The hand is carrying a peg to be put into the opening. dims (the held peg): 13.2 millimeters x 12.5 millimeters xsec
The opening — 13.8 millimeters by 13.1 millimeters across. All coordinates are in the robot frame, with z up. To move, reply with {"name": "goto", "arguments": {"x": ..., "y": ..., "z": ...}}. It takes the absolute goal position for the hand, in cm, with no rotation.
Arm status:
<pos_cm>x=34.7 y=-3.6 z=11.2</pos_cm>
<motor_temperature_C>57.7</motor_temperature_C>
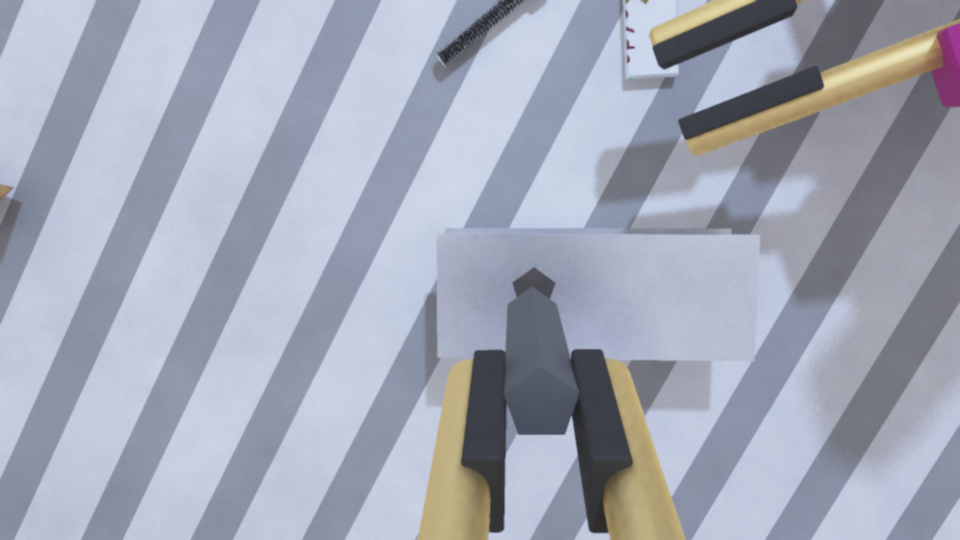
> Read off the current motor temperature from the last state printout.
57.7 C
